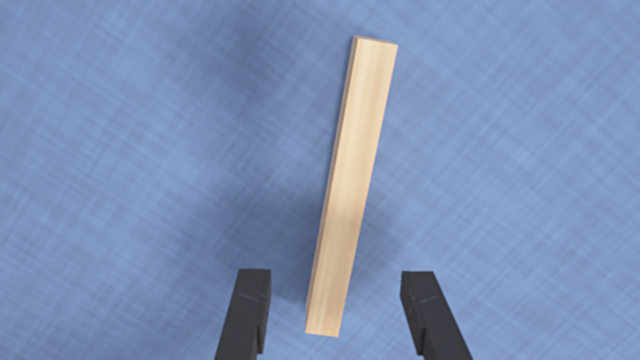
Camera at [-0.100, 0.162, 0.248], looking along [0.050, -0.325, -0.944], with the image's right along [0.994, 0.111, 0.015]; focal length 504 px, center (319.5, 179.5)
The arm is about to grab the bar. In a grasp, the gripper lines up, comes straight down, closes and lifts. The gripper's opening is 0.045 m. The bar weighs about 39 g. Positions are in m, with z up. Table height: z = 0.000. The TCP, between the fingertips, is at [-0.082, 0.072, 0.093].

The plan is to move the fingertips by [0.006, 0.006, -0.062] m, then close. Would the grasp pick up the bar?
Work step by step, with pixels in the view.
Open fingertips: [296, 201] and [393, 203]
Their height above the table: 0.031 m
Way in: clear.
Between the pads: nothing. They close 0.006 m short of it.
Answer: No.

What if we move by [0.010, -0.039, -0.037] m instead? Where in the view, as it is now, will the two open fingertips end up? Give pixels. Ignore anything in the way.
[293, 317] and [394, 318]

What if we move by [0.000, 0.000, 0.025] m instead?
[265, 325] and [413, 326]

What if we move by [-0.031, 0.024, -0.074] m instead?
[222, 148] and [318, 150]

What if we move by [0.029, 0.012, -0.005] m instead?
[356, 250] and [483, 252]

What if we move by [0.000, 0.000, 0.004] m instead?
[270, 287] and [402, 289]

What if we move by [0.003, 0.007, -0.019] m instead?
[283, 240] and [402, 242]

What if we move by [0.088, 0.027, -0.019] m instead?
[516, 213] and [634, 215]
